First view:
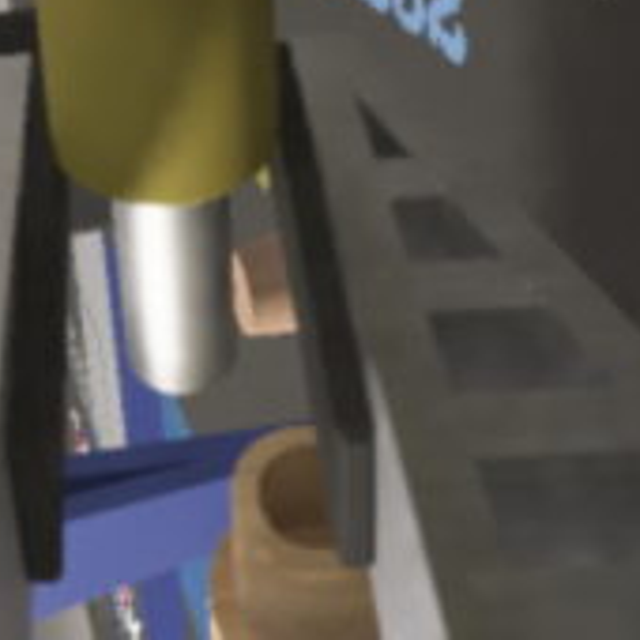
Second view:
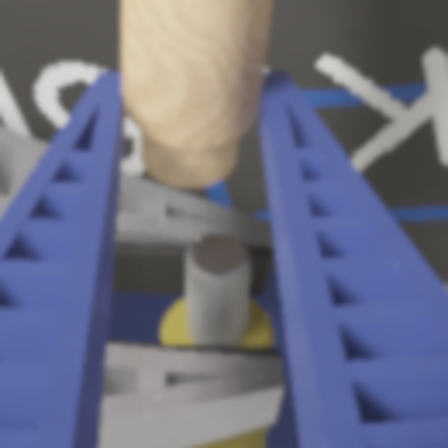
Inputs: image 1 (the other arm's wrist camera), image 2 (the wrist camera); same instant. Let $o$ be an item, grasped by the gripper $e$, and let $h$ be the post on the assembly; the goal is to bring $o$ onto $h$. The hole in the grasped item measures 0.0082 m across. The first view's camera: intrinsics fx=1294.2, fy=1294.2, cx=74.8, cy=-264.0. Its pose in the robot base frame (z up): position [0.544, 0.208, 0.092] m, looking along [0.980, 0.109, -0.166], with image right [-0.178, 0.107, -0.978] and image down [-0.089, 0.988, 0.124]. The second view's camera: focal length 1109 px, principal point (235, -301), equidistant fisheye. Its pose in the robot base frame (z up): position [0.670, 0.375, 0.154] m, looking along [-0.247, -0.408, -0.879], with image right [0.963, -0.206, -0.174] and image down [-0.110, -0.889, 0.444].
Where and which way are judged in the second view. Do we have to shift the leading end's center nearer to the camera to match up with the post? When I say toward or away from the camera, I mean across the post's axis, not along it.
Yes
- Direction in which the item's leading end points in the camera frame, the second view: [-0.07, 0.90, 0.43]
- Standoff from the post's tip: 9.9 mm
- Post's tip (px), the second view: (217, 254)
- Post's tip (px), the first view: (182, 355)
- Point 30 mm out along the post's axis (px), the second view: (218, 90)
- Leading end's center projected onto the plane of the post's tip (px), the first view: (310, 387)
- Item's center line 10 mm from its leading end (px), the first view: (317, 589)
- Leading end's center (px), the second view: (187, 153)
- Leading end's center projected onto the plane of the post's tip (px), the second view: (188, 202)
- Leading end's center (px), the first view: (314, 495)
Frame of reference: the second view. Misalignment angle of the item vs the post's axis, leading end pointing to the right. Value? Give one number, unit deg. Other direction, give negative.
-3
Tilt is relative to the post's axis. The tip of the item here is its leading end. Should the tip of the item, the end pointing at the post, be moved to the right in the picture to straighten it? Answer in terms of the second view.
Yes
